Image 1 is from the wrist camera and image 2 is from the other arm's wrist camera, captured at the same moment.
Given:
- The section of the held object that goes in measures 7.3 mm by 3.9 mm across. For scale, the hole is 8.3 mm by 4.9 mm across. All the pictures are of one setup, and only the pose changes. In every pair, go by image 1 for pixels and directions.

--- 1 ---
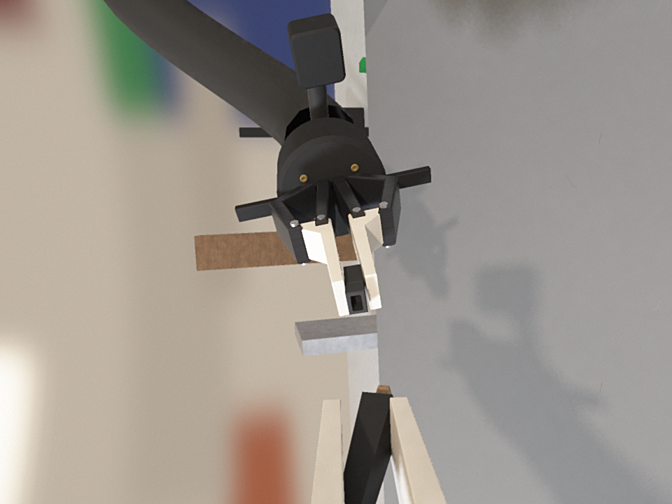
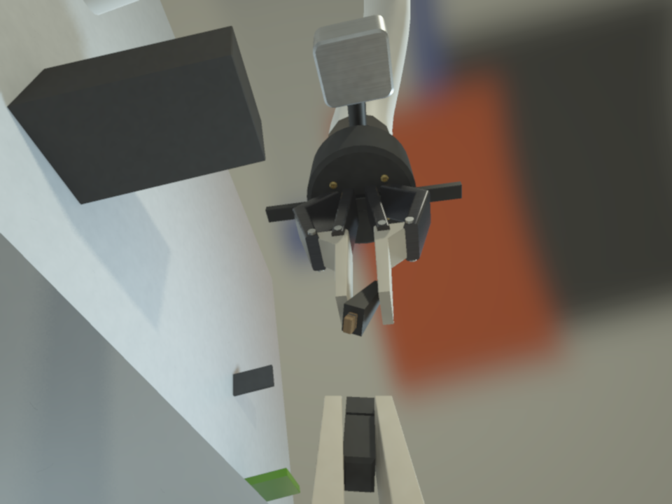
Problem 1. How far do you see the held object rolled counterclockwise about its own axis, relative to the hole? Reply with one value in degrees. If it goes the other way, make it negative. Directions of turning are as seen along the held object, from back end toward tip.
5

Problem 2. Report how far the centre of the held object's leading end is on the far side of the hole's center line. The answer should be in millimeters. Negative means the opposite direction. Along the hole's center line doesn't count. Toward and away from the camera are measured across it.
0

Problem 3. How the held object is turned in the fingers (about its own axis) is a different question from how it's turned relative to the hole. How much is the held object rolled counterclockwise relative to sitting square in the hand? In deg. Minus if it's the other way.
14

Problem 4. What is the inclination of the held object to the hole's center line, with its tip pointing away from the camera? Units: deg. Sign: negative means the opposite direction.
-2
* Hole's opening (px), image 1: [356, 303]

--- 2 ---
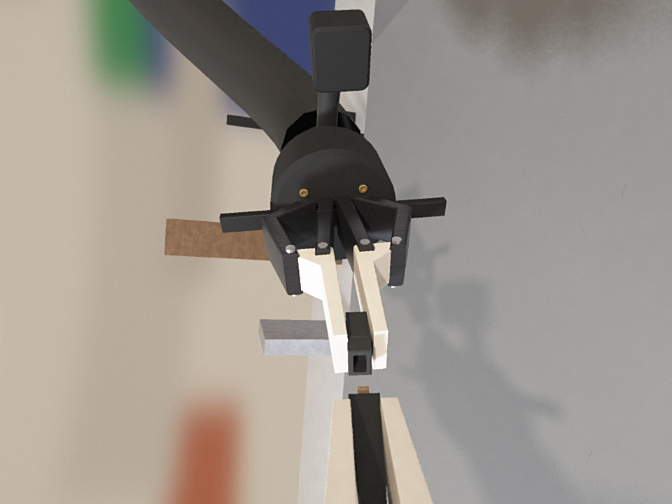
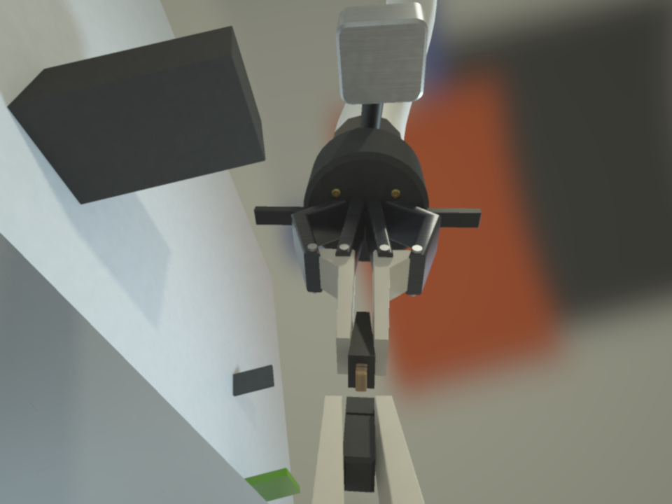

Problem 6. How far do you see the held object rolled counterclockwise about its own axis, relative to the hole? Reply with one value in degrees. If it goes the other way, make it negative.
0

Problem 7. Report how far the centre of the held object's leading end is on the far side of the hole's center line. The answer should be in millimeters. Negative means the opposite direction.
0

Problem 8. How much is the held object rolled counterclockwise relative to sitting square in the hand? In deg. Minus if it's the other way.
0

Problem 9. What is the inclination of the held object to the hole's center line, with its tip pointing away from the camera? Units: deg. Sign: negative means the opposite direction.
0
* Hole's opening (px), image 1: [359, 363]

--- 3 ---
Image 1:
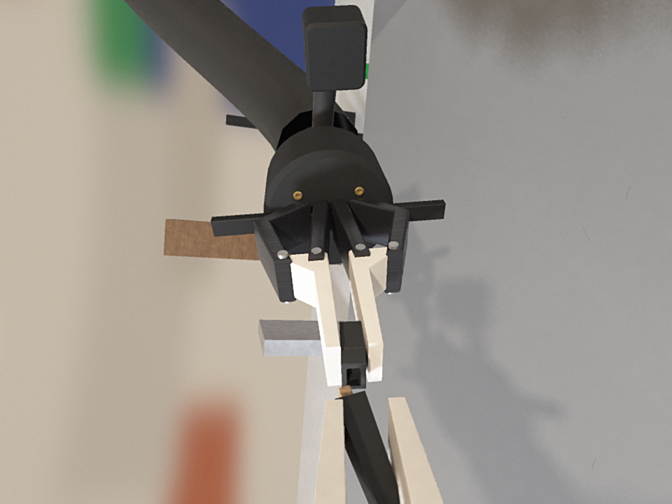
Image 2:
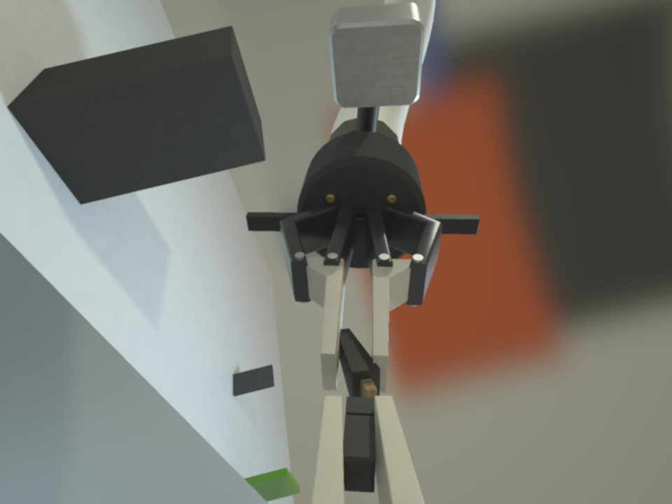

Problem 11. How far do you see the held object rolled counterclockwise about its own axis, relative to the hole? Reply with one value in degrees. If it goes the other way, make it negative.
0

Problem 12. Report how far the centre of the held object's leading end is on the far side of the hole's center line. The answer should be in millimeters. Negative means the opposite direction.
0

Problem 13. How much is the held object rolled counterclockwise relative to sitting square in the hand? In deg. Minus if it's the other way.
-1

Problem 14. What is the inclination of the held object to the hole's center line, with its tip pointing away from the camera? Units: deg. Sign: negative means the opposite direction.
-5
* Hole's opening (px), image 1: [353, 377]

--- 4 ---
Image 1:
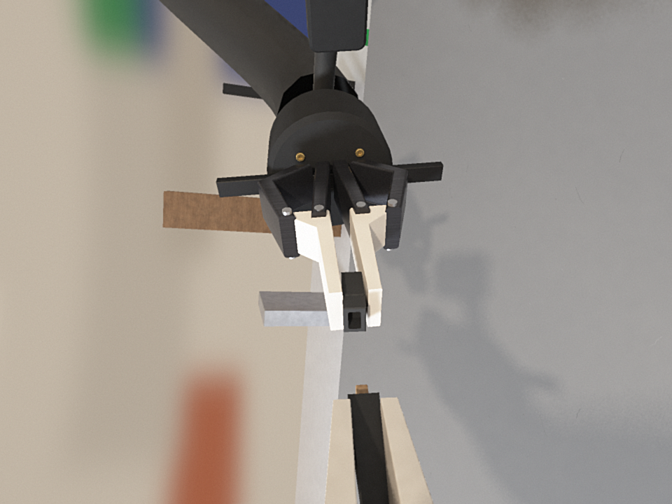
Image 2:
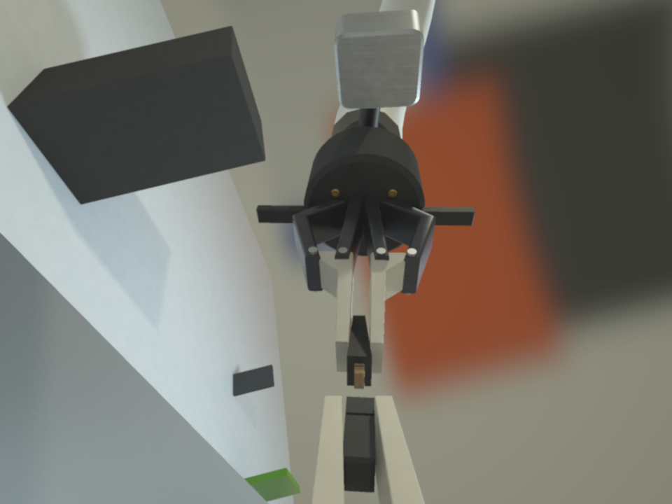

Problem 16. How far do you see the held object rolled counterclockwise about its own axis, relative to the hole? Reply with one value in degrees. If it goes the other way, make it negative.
0

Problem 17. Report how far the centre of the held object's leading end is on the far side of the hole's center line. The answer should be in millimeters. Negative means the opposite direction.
8

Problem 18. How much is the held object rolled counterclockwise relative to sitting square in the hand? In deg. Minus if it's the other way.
0

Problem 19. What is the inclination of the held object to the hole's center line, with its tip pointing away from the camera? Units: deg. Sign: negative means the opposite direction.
0
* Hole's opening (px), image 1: [354, 320]

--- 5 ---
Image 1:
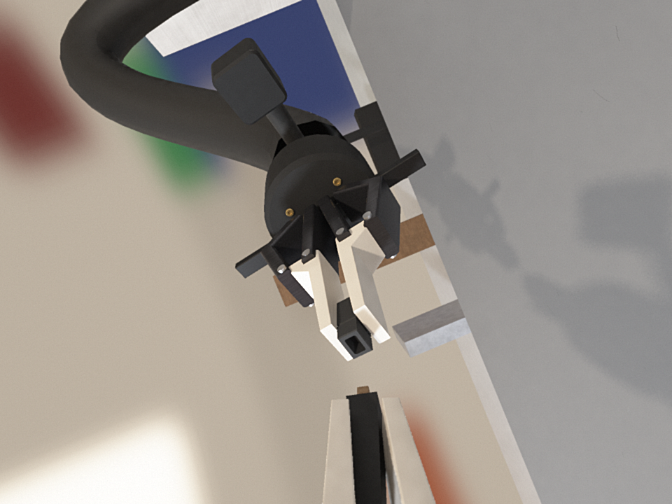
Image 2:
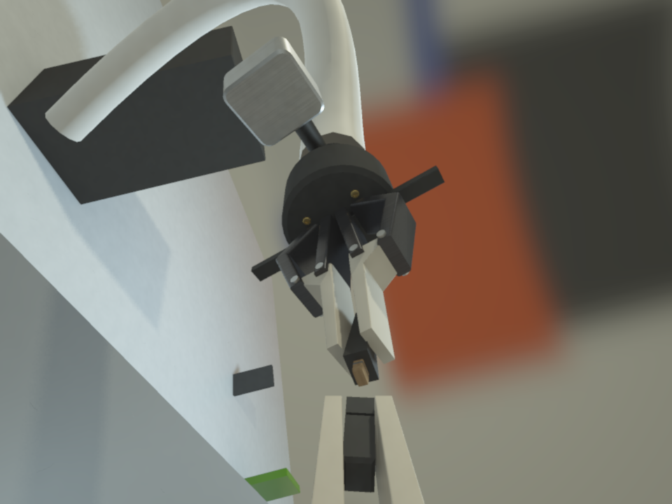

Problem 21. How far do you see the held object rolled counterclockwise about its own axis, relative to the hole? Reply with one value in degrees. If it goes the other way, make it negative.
-20

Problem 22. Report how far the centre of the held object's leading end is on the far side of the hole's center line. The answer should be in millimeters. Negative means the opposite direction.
3

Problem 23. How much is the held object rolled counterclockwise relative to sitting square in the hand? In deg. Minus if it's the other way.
10

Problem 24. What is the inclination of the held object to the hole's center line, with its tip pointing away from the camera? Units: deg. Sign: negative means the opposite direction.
-1
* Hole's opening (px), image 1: [355, 345]

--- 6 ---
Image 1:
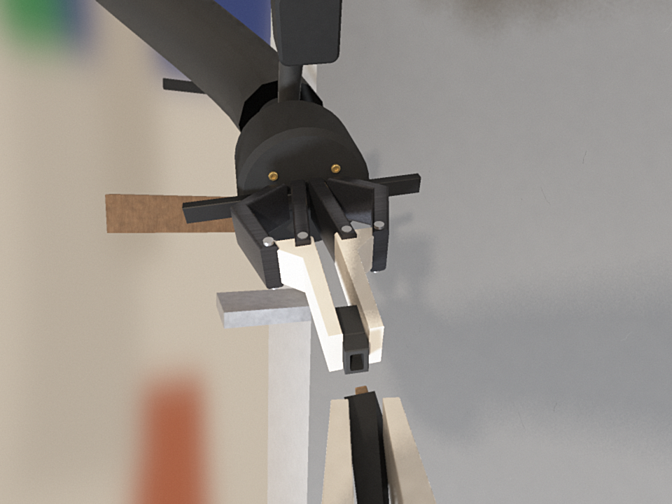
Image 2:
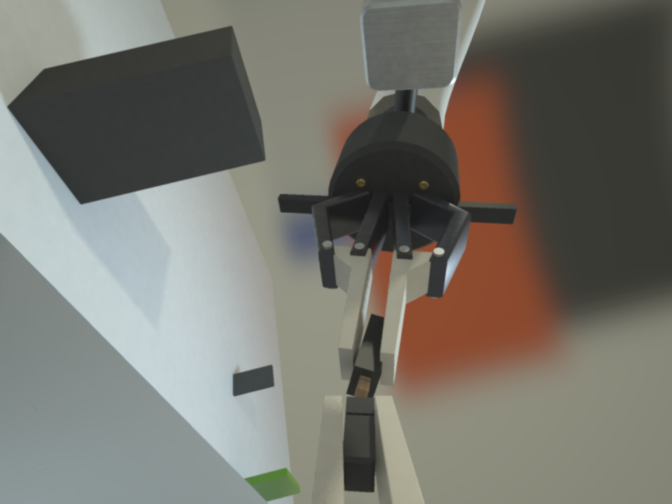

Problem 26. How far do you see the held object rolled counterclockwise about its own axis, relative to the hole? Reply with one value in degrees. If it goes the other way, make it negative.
13

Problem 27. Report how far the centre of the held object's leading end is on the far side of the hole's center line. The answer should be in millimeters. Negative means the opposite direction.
3

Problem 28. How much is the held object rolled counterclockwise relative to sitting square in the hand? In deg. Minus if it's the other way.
13

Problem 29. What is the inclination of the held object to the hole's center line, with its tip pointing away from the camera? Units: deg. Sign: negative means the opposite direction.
6
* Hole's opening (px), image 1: [357, 362]
